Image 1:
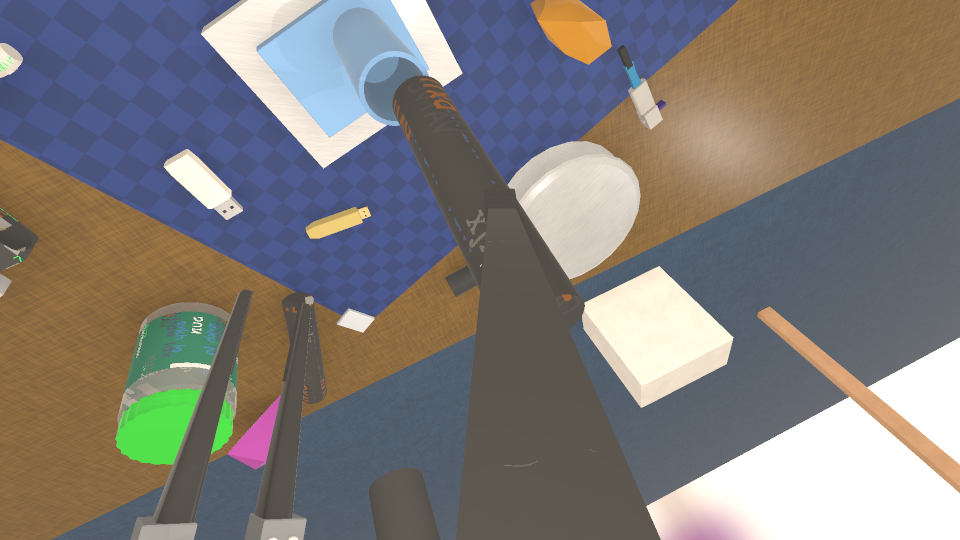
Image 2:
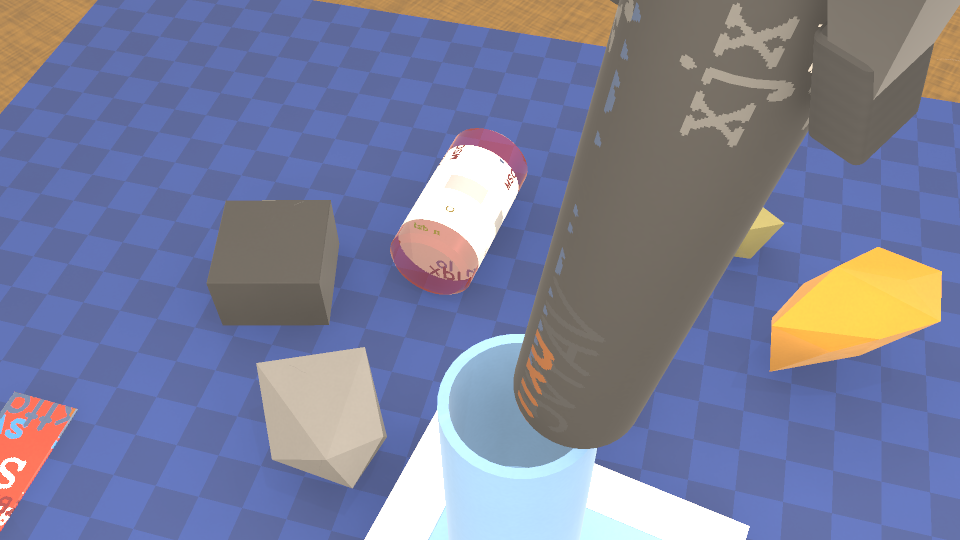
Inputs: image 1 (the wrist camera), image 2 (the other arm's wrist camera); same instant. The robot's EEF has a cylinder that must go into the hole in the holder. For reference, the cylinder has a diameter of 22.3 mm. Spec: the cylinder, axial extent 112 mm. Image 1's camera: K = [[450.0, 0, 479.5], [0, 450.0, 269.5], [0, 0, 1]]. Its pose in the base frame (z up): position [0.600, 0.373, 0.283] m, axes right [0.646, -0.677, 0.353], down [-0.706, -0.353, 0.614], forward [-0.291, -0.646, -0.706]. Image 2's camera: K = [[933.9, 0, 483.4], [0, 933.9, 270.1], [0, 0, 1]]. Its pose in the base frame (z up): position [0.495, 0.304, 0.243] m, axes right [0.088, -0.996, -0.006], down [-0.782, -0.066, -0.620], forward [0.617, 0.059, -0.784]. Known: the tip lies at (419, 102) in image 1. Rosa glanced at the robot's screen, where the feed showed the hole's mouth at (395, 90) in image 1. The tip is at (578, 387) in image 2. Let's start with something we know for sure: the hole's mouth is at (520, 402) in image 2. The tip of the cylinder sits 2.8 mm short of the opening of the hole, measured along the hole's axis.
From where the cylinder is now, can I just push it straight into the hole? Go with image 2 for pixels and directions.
Not yet. Tilt the cylinder's back end 7 degrees left and 5 degrees to the far side, pivoting on its tip. Move the cylinder 9.6 mm left and 2.6 mm to the near side. Then slide it straight in.
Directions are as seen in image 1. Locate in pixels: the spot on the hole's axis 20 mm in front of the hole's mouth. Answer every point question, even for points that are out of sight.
(408, 108)
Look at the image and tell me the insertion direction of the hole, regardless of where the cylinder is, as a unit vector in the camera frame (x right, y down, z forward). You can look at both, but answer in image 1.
[-0.35, -0.61, 0.71]
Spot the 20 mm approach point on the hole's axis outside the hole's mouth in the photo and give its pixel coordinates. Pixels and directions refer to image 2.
(523, 336)
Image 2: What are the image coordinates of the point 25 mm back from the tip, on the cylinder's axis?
(608, 315)
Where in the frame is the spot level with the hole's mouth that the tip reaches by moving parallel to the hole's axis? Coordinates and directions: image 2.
(576, 395)
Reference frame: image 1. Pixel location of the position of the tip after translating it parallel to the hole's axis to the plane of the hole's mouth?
(418, 100)
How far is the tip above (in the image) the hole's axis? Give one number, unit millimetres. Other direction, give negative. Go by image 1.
-5.1
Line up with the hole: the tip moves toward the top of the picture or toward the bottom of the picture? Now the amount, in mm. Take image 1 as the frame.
5.1 mm up
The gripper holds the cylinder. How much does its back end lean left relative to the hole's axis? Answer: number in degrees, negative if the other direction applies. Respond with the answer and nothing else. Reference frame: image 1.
-1
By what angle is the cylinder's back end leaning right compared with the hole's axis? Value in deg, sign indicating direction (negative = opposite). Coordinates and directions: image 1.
1
